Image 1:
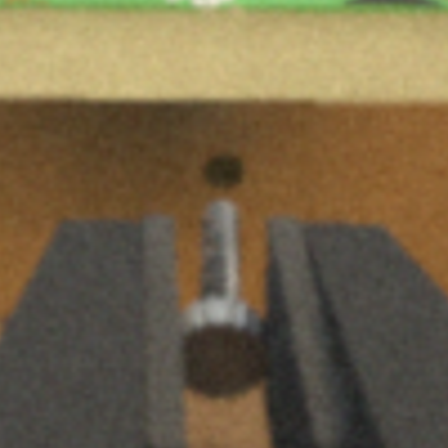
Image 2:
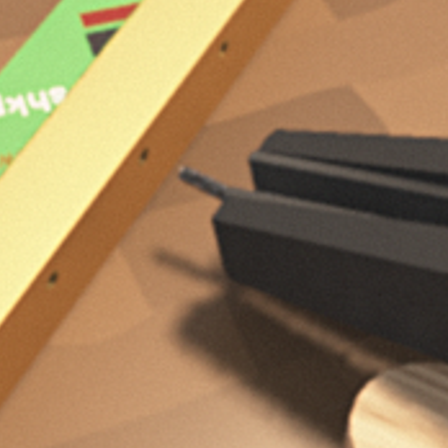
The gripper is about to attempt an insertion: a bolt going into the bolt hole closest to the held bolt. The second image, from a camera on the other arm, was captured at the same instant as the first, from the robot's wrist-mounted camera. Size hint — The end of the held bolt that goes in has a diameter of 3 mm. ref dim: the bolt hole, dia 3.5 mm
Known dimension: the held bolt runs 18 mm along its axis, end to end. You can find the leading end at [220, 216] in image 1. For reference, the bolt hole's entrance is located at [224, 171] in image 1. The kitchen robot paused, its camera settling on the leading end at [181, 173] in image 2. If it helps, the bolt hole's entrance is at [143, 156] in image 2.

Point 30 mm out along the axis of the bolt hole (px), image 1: [239, 397]
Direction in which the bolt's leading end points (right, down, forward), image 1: [0.04, -0.53, 0.85]
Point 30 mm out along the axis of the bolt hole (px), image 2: [299, 221]
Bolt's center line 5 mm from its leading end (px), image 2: [207, 185]
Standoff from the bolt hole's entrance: 7.9 mm
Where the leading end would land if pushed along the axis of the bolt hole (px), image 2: [142, 156]
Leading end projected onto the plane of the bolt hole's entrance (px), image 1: [217, 164]
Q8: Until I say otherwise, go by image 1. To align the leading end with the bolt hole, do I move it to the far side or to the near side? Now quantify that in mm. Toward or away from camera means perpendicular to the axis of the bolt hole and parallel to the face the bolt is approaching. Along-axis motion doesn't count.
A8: Far side, 0.7 mm
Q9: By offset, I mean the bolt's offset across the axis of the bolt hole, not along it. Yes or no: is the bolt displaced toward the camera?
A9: Yes
